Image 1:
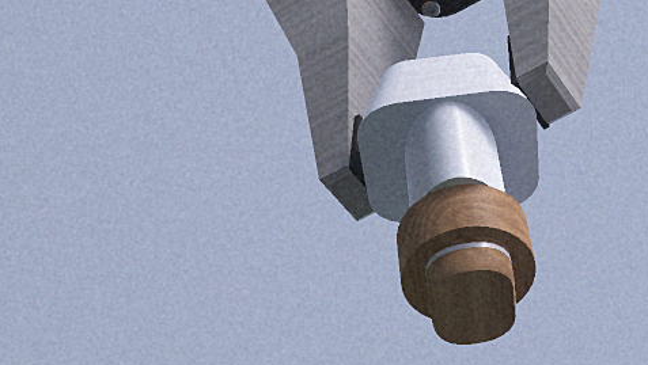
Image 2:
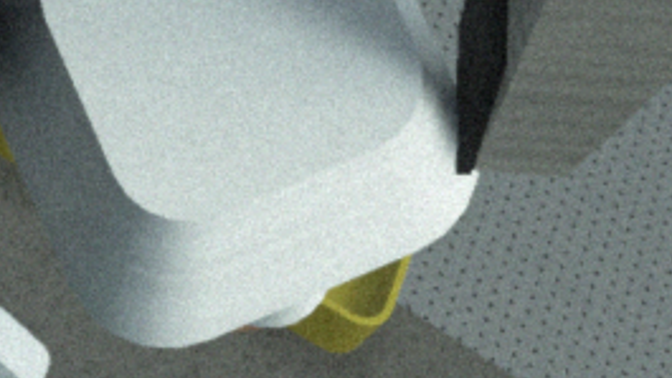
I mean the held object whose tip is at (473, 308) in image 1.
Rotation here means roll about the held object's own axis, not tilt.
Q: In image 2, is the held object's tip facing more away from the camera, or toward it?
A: away
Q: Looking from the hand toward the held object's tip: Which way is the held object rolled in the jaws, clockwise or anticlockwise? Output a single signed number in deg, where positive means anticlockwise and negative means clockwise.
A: 28
